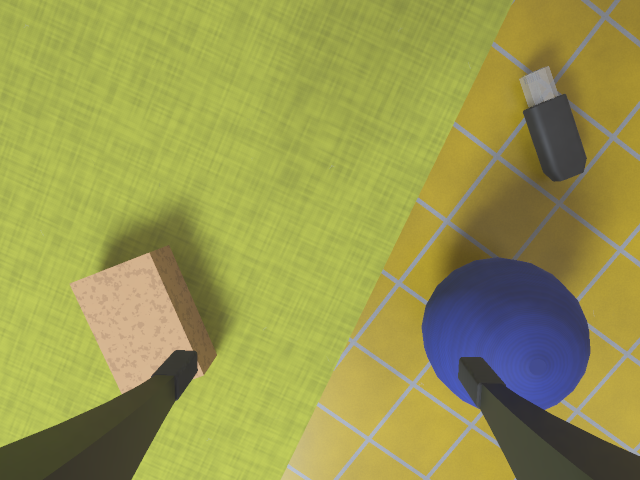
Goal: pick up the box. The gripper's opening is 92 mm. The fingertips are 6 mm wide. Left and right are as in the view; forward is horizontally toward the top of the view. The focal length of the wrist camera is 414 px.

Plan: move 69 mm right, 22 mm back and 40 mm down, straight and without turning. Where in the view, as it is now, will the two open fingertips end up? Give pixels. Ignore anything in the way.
(378, 372) and (583, 377)

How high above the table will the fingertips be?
38 mm

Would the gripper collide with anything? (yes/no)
yes

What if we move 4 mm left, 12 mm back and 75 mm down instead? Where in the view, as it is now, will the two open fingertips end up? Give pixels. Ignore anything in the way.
(236, 322) and (407, 326)

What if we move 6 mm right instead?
(214, 361) and (475, 368)

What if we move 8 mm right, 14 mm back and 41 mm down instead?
(244, 351) and (446, 356)

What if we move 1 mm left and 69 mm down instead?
(238, 304) and (415, 308)

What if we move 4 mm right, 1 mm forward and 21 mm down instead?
(224, 337) and (452, 342)

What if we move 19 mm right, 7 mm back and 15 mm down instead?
(259, 362) and (495, 368)

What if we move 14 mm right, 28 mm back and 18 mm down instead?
(249, 409) and (477, 415)
